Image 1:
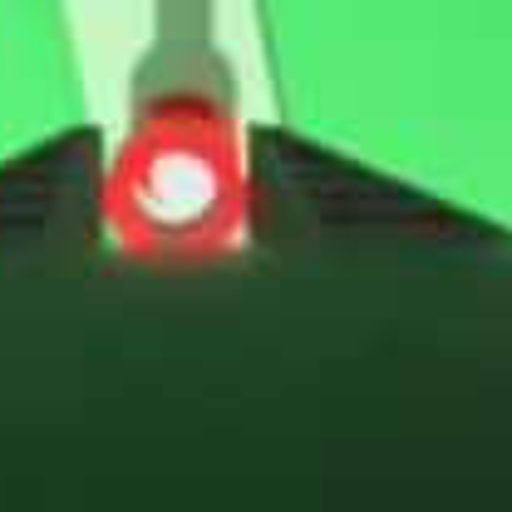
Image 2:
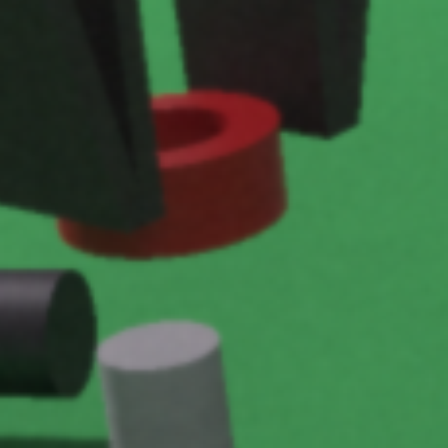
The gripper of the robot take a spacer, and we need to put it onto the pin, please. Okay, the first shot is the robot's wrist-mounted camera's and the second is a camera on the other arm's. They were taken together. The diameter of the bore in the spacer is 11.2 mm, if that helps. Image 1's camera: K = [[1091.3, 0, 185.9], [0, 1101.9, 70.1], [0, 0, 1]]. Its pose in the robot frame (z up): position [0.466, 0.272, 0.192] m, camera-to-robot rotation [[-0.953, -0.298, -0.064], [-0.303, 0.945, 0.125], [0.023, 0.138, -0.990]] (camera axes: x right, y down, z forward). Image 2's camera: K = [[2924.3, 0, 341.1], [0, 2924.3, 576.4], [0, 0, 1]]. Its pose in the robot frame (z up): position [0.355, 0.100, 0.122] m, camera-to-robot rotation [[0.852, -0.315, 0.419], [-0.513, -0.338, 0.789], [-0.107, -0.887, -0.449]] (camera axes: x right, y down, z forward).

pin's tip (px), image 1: [186, 178]
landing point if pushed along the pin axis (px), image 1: [173, 164]
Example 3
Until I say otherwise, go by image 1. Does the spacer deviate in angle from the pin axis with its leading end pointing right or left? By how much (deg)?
0°
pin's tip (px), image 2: [158, 345]
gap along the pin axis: 11.0 mm
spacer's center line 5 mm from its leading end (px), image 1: [175, 191]
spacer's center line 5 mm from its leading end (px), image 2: [165, 160]
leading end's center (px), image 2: [173, 218]
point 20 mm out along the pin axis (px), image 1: [189, 214]
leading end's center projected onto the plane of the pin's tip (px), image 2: [191, 342]
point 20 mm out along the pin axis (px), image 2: [124, 117]
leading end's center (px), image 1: [174, 182]
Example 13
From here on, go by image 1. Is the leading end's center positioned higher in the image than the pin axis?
yes
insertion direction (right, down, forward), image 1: [-0.02, -0.14, 0.99]
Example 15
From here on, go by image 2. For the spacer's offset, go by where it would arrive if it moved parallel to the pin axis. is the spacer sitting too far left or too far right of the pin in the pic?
too far right
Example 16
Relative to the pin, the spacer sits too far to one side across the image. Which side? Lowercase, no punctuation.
right
